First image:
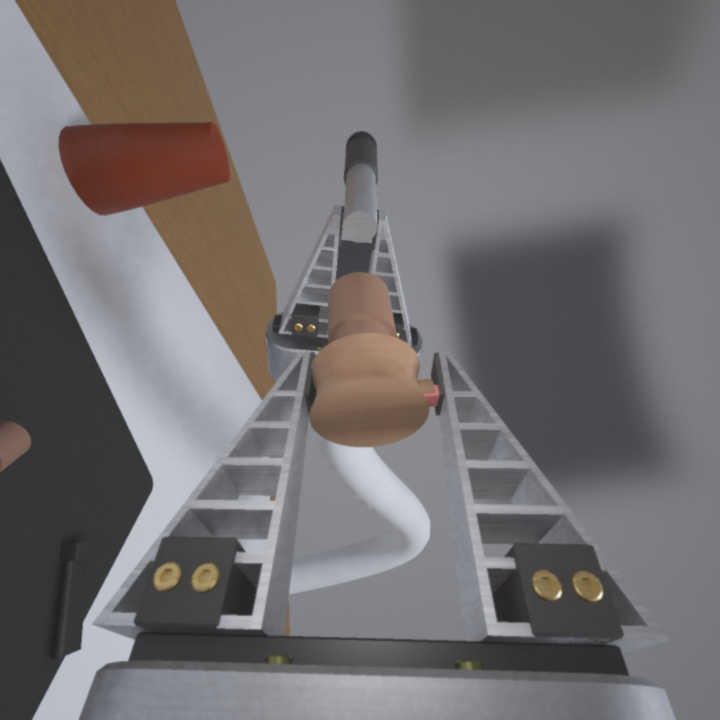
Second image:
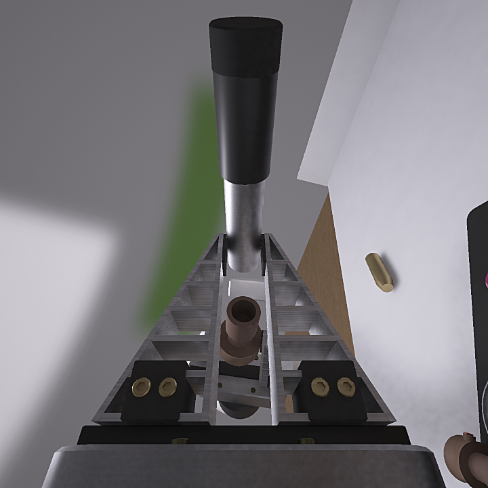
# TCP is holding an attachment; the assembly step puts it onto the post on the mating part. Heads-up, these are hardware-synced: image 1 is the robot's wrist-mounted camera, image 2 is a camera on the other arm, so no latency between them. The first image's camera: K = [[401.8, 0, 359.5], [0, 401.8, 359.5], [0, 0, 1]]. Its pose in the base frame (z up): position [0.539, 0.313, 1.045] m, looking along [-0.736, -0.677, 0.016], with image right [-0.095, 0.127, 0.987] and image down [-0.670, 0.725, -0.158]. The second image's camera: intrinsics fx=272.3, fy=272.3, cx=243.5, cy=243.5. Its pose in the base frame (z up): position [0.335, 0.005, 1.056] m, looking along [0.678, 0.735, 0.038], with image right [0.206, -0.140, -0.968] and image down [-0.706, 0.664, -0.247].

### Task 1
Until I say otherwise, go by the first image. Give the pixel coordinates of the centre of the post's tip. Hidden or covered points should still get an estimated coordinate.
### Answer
[360, 227]
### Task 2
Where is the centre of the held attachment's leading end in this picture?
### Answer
[358, 297]
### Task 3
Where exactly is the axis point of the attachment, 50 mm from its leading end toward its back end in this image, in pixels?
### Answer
[367, 394]
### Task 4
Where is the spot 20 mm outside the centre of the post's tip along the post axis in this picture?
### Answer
[359, 249]
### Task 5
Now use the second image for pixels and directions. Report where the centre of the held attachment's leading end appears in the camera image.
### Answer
[243, 310]
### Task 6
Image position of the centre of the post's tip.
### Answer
[243, 260]
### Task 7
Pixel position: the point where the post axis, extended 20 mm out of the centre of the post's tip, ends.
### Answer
[243, 281]
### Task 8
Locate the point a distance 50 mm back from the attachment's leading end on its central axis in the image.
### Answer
[239, 340]
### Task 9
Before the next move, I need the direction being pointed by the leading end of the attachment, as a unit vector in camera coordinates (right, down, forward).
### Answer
[0.08, -0.68, -0.73]
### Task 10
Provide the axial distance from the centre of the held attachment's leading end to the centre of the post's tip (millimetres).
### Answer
58.8 mm
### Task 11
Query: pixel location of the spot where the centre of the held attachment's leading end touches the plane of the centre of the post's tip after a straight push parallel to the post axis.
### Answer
[244, 257]
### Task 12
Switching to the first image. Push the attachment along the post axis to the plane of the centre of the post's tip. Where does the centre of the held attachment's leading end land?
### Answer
[359, 223]
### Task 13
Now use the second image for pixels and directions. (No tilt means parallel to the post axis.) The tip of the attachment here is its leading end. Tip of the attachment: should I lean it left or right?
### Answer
Left.
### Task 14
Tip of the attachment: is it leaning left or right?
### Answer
Right.
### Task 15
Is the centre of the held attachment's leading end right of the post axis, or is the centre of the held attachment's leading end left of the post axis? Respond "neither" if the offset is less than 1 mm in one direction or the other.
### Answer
neither
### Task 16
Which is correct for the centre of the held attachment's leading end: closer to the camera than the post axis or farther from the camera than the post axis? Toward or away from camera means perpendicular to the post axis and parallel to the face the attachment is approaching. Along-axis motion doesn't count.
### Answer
Farther
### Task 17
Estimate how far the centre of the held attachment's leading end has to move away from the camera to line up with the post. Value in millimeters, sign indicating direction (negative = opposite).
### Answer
-1.9
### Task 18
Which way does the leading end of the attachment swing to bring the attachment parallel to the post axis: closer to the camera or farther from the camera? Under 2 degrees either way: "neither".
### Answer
neither
